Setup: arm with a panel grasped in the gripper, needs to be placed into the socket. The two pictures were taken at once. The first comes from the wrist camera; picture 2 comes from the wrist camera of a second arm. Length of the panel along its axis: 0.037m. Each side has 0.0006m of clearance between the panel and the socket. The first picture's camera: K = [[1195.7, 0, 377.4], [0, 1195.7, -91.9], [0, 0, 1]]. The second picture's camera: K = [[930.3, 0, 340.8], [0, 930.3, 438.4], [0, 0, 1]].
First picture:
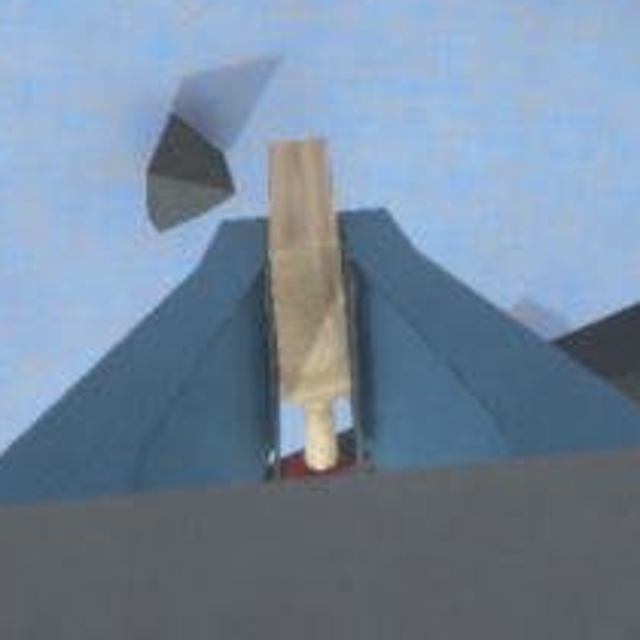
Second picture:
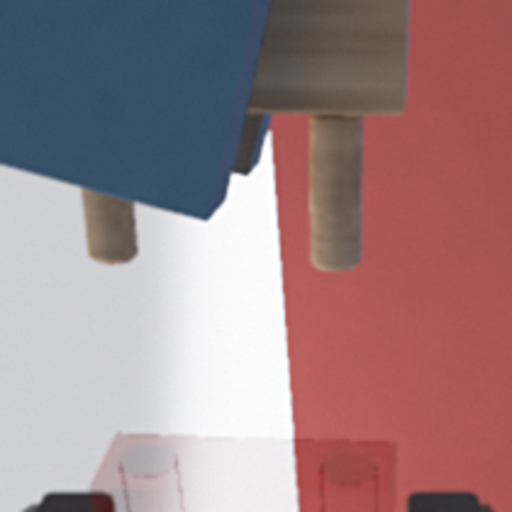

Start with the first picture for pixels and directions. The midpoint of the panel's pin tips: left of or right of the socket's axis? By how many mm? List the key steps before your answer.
Leading end at (318, 413), socket at (322, 522)
Gap along the axis ≈ 20.3 mm
Pushed straight in, it lands at (308, 527)
Its miss has a component of 13.0 px left
Scale that way ≈ 6.48 px/mm
Offset = 13.0 / 6.48 = 2.0 mm
=> 2.0 mm left

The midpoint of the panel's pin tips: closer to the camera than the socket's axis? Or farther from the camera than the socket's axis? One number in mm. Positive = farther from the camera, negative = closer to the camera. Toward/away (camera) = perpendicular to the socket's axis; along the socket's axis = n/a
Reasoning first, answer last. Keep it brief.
The first picture: leading end at (318, 413), socket at (322, 522)
The second picture: leading end at (224, 263), socket at (247, 461)
Let g be the gap along the axis, d the offset away from the first picture's camera, and s the offset to the right in the first picture
s ≈ -2.0 mm
In the first picture it looks 14.3 mm out along the axis: 0.75 g + 0.66 d = 14.3
In the second picture it looks -0.7 mm across the axis (right is positive): 0.95 d - 0.32 s = -0.7
Solving: g = 20.3 mm, d = -1.4 mm
=> -1.4

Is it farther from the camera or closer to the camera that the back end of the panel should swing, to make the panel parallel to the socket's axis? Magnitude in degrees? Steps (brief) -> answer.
Leading end at (318, 413)
30 mm back along its center line: (304, 233)
If it were straight, that would be at (334, 233)
The difference has a component of 1.3 px closer to the camera
At about 3.54 px/mm, that's 1.3 / 3.54 = 0.4 mm
Its back end leans asin(0.4 / 30) = 1° that way, so its leading end points farther from the camera
=> 1 degree farther

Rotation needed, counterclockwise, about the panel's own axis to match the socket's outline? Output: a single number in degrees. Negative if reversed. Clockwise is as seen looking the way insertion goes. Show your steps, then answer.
Across its leading end, its midline runs from (304, 415) to (333, 412)
Matched to the socket, that would run from (304, 415) to (333, 411)
So it's rolled about 1° clockwise
=> 1

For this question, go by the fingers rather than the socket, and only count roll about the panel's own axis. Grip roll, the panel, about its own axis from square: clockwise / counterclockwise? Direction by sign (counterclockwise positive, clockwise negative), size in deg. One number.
0

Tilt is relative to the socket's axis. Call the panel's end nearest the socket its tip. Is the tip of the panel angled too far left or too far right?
Too far right

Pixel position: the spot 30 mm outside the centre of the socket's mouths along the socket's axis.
(337, 352)

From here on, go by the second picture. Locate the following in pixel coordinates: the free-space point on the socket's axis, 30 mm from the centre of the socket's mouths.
(224, 165)

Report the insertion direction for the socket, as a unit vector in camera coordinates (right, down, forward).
[0.01, 0.83, 0.55]

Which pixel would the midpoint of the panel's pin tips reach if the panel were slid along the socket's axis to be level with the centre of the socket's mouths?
(239, 449)

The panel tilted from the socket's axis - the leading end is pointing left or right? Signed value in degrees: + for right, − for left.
-2

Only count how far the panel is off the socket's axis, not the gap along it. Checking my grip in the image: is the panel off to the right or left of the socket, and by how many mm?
Left, 0.7 mm

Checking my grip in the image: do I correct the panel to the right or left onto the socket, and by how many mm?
Right, 0.7 mm

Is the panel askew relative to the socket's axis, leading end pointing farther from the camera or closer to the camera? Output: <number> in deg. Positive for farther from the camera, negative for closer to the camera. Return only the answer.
-8

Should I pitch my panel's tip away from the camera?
Yes.
